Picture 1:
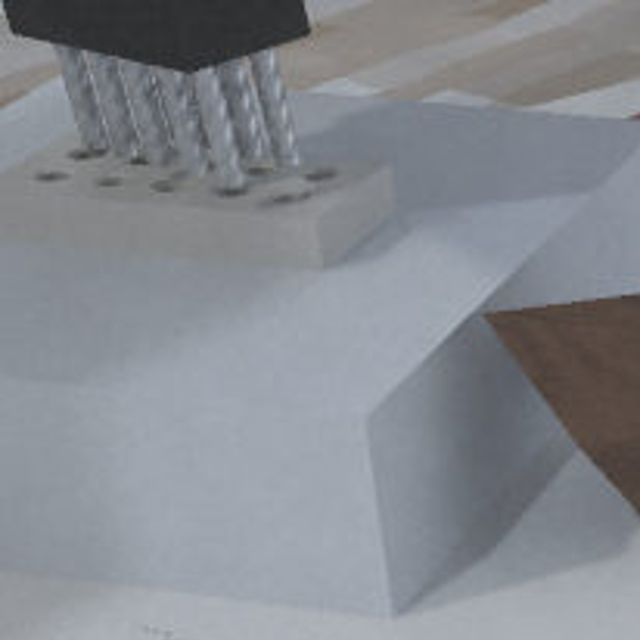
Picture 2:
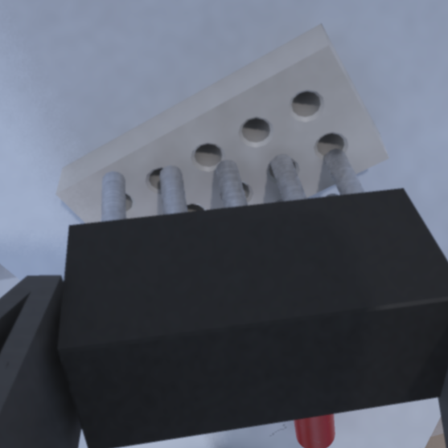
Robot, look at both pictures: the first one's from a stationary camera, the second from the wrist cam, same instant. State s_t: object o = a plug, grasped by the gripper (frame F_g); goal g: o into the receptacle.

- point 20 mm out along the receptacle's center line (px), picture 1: (158, 14)
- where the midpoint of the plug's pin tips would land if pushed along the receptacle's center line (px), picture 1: (193, 170)
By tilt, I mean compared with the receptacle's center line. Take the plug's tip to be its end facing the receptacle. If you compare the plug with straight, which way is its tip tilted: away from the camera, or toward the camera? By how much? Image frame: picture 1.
Toward the camera, 4 degrees
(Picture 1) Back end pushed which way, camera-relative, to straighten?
Toward the camera.
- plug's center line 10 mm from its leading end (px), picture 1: (169, 75)
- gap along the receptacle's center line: 2.1 mm
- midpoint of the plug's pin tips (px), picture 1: (190, 154)
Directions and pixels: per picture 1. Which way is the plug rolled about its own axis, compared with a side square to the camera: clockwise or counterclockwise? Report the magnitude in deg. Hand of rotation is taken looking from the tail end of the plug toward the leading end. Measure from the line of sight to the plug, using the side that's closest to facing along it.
counterclockwise, 28°
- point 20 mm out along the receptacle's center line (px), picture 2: (228, 271)
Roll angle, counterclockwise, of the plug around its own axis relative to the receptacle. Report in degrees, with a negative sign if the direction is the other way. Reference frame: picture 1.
-29
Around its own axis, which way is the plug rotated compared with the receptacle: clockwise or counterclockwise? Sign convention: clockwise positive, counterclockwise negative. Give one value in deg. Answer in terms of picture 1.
29
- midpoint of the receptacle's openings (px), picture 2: (222, 176)
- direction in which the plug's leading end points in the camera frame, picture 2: [-0.17, -0.61, 0.77]
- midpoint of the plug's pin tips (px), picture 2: (227, 191)
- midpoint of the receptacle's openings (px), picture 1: (186, 174)
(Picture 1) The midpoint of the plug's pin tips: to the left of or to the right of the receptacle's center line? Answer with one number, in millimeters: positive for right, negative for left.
0.9
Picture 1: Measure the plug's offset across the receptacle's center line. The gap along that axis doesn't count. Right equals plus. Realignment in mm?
-0.9 mm
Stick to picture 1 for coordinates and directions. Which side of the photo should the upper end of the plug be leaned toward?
The right.
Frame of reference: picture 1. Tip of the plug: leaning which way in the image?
Right
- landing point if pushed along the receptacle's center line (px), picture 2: (227, 183)
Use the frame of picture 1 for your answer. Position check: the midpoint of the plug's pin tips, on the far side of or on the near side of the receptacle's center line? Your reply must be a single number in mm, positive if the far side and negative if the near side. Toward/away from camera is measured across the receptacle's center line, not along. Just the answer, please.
1.2
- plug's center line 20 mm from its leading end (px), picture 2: (249, 283)
